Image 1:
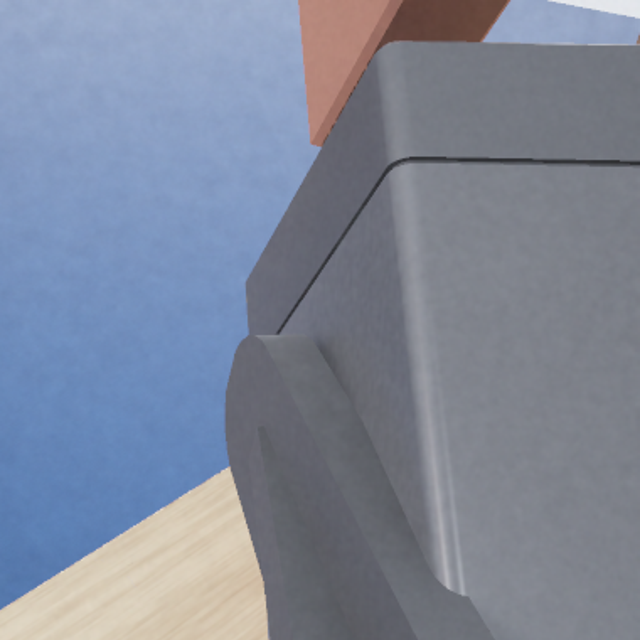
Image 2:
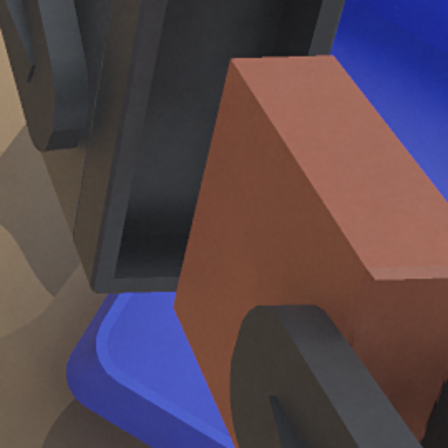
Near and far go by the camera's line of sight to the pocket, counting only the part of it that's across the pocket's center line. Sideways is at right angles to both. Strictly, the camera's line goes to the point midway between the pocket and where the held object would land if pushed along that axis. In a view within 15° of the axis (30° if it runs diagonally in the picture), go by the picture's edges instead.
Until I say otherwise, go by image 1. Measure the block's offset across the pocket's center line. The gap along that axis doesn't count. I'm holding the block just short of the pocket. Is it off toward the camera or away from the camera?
It's off toward the camera.
